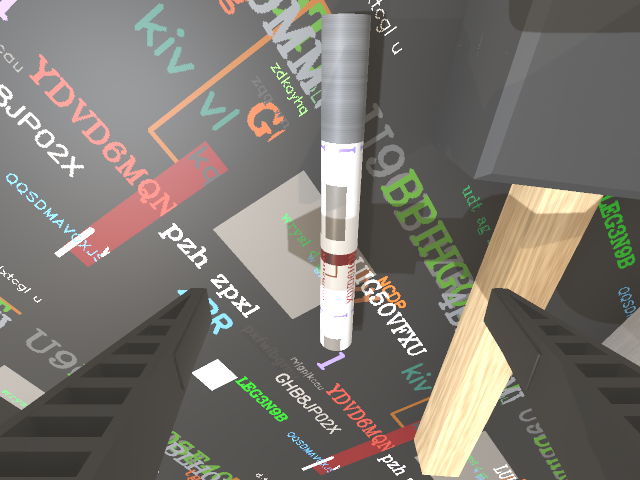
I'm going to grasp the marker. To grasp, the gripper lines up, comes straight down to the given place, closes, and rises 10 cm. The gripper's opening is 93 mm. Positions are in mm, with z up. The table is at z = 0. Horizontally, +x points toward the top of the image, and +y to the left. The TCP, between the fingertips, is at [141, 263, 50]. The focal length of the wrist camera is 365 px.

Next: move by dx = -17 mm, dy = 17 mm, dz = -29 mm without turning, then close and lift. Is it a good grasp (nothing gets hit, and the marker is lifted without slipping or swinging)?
No
